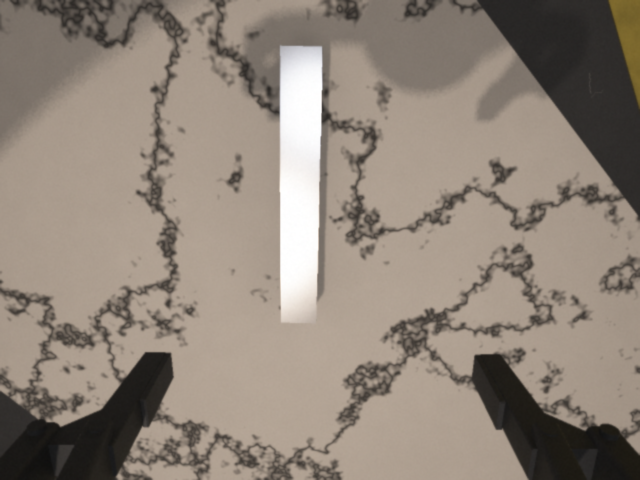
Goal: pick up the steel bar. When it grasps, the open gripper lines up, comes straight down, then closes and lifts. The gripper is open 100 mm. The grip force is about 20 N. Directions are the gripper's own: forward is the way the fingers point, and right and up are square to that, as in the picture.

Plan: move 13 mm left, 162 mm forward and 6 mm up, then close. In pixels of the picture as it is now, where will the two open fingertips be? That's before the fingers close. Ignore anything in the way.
[225, 214] and [380, 215]

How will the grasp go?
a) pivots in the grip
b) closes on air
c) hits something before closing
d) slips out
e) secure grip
e

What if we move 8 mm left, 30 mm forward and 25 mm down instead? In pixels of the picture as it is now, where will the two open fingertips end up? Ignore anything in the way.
[181, 375] and [425, 377]

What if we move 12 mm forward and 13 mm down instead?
[185, 376] and [459, 378]

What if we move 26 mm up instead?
[165, 294] and [480, 296]
